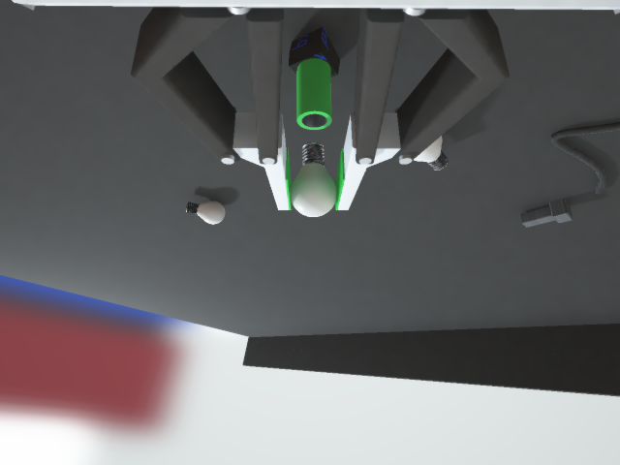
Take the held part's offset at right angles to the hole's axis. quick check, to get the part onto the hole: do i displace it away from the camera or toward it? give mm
toward the camera, 11.1 mm
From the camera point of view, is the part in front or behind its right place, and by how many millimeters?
Behind, 11.1 mm
